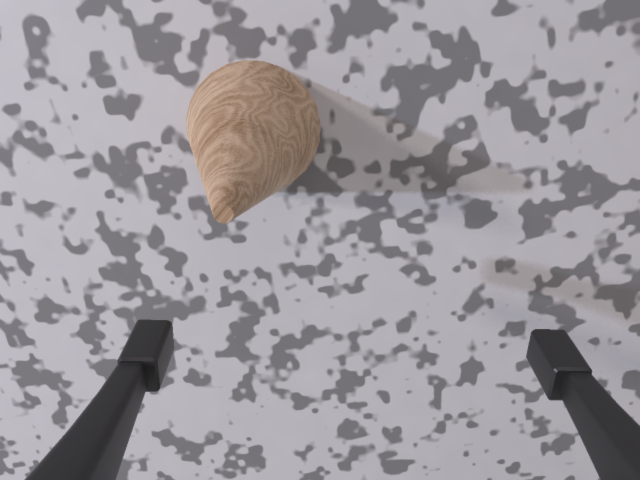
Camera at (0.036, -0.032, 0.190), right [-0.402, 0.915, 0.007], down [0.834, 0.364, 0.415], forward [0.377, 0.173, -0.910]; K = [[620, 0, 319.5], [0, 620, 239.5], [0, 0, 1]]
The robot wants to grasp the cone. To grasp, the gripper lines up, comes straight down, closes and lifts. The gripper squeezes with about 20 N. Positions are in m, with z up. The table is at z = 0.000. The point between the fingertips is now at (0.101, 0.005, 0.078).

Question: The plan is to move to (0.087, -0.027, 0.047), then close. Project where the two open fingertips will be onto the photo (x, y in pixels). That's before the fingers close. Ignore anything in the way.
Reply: (89, 173) and (404, 182)

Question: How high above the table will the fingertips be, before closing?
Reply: 0.047 m

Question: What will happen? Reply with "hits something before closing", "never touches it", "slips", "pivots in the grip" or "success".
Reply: success

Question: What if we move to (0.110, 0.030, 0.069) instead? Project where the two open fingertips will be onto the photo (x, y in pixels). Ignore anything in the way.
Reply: (270, 378) and (585, 385)

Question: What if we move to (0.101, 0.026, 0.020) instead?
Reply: (277, 252) and (525, 258)

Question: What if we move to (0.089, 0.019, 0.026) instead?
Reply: (271, 218) and (534, 225)
